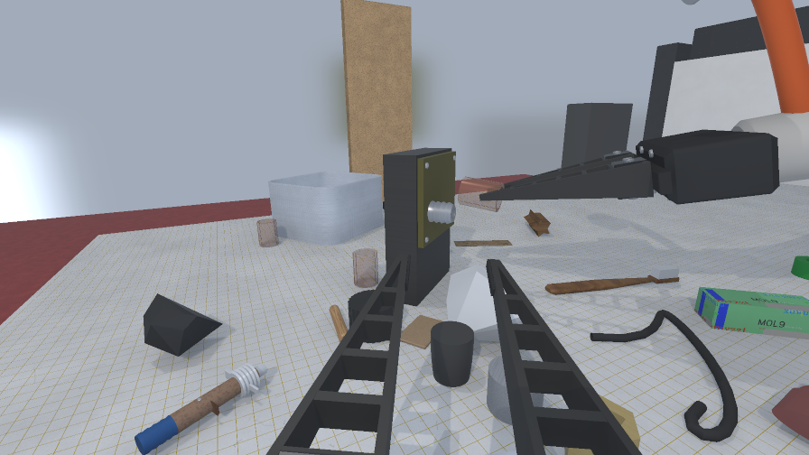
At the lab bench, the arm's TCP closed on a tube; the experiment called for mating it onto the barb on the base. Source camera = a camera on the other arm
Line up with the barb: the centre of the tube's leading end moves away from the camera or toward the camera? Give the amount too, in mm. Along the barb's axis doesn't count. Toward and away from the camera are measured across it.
Hard to tell from this view: probably between 18 mm toward and 7 mm toward. I'd look again from closer, or from another side.

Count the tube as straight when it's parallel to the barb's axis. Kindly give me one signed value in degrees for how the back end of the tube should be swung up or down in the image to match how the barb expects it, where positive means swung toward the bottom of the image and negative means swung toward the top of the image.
-7.0°

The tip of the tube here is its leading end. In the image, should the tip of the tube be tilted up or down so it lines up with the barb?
down

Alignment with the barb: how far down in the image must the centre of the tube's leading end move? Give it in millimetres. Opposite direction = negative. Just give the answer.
19

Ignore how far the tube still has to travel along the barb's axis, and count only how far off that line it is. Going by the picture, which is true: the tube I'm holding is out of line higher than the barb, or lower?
higher

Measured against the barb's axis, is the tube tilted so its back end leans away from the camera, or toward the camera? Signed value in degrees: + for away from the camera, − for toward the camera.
-0.5
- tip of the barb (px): [453, 213]
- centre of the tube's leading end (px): [462, 190]
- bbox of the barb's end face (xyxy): [450, 204, 456, 222]
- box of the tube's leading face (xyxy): [457, 176, 467, 204]
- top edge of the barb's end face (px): [454, 204]
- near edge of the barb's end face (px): [450, 213]
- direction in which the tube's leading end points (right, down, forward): [-0.89, -0.22, 0.41]
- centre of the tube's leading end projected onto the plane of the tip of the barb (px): [459, 190]
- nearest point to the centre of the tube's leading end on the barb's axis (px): [456, 213]
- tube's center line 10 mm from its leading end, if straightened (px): [474, 191]
